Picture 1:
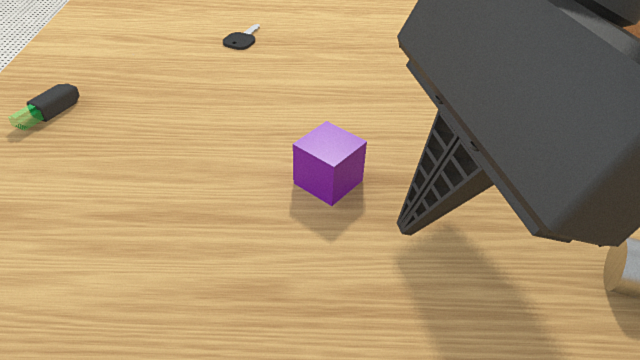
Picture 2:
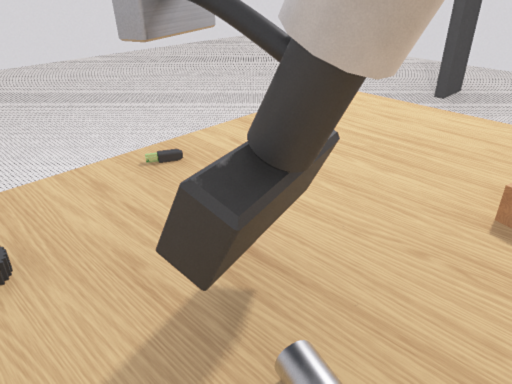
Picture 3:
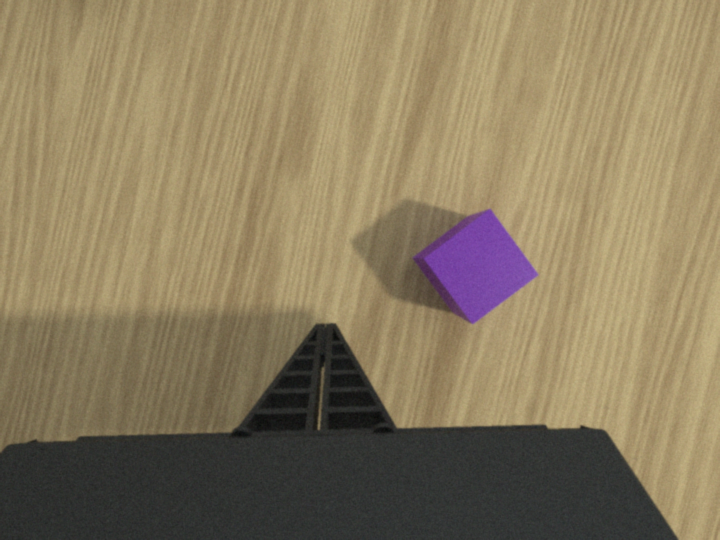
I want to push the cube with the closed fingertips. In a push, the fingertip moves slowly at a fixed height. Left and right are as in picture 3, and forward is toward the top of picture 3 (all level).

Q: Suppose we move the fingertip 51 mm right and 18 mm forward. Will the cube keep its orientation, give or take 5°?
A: No
